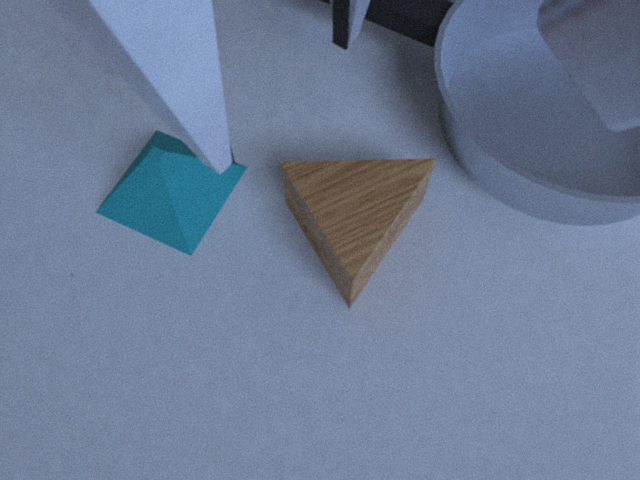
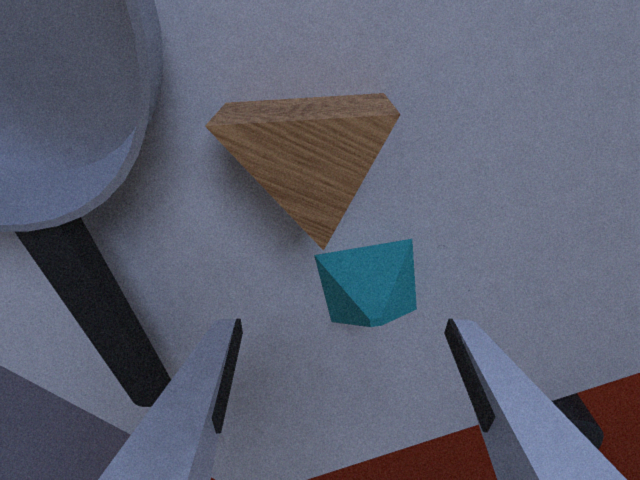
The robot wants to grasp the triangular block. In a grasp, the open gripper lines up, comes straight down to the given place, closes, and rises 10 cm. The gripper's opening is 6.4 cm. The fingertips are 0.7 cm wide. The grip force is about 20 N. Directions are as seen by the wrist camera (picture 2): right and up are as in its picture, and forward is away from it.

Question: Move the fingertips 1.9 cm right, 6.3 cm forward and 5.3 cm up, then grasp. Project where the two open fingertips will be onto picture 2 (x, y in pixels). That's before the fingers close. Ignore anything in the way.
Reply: (309, 185) and (439, 186)

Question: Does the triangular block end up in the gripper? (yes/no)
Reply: no

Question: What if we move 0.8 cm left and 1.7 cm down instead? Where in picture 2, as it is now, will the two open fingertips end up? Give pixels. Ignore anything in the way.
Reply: (217, 380) and (421, 379)

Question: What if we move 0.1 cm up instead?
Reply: (241, 322) and (446, 323)

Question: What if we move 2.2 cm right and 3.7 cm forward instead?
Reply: (315, 303) and (467, 304)

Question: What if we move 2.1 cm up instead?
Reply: (242, 257) and (445, 258)
